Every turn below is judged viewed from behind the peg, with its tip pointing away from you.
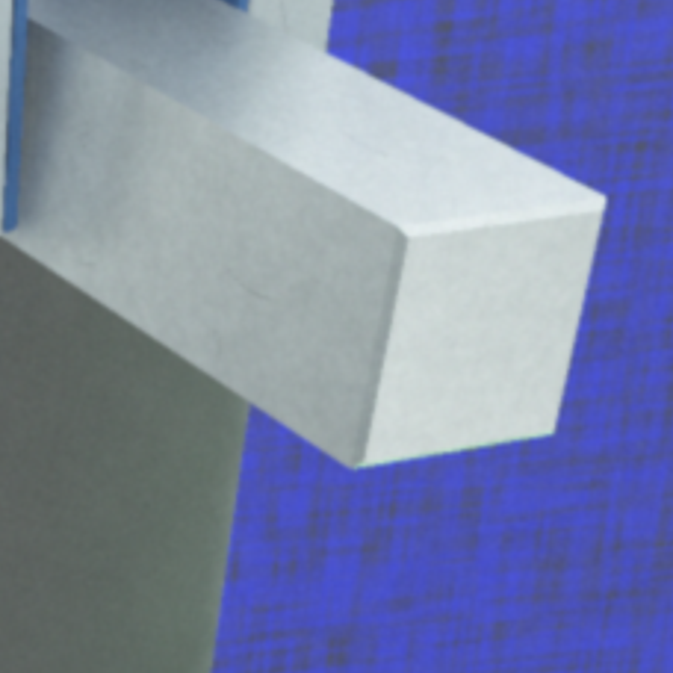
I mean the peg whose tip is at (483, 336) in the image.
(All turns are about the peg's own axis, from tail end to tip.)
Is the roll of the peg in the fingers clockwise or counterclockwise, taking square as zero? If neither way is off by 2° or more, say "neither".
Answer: Counterclockwise
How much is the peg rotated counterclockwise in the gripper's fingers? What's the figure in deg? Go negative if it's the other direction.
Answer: 6
